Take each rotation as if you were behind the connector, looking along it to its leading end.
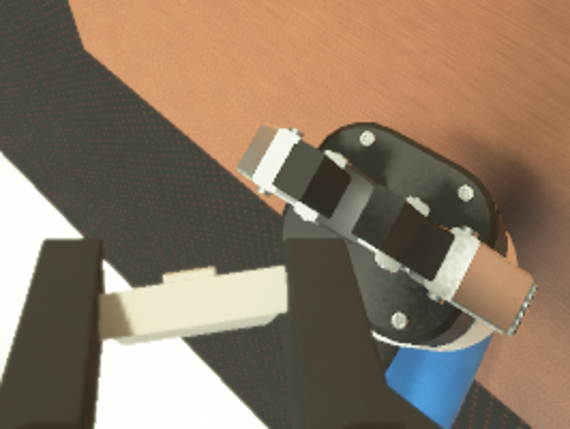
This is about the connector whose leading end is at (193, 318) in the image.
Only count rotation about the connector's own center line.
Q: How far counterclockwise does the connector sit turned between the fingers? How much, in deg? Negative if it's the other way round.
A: 8

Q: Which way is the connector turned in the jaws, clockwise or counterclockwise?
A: counterclockwise
